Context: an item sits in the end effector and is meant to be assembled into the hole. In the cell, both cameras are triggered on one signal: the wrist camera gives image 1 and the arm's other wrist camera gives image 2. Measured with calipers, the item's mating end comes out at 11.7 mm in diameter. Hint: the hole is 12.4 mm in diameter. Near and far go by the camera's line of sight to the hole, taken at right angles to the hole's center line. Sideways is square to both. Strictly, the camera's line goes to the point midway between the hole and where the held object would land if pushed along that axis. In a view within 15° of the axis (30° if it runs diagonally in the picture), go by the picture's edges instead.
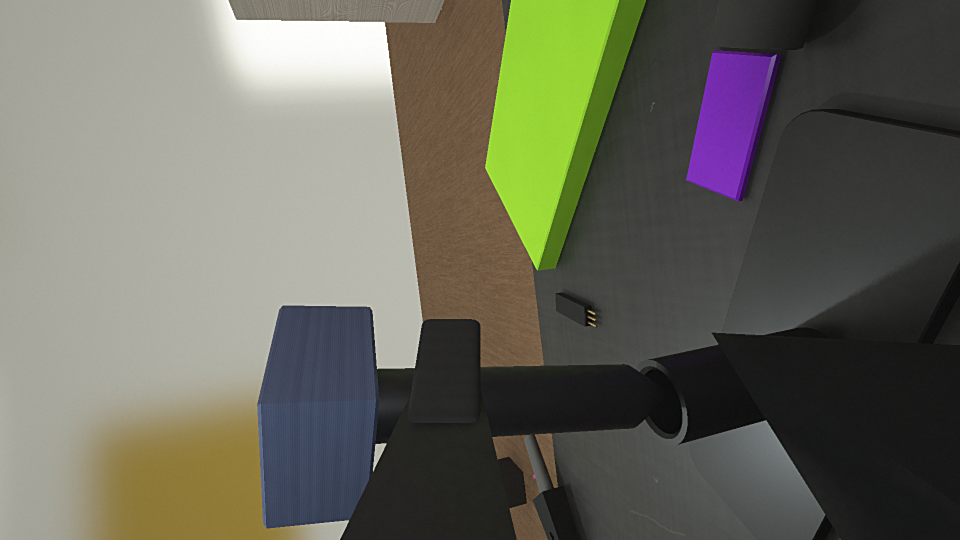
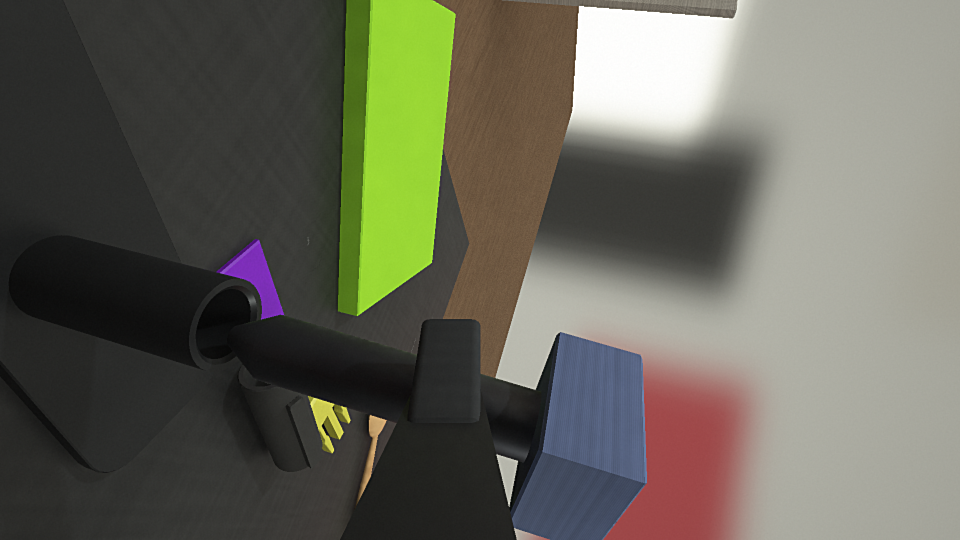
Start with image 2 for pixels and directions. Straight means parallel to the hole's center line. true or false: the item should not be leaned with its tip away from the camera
false
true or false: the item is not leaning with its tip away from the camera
true
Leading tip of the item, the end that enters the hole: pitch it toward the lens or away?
Away
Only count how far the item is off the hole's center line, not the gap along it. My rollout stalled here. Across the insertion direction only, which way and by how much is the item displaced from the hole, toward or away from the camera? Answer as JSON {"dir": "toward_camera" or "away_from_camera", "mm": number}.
{"dir": "away_from_camera", "mm": 1.7}
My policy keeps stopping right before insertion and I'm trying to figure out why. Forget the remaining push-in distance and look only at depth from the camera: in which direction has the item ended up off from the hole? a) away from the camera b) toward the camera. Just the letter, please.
a
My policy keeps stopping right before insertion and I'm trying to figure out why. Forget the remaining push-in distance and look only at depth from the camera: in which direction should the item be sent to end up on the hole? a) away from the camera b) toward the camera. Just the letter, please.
b
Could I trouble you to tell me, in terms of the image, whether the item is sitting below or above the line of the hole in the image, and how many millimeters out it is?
Below, 1.5 mm
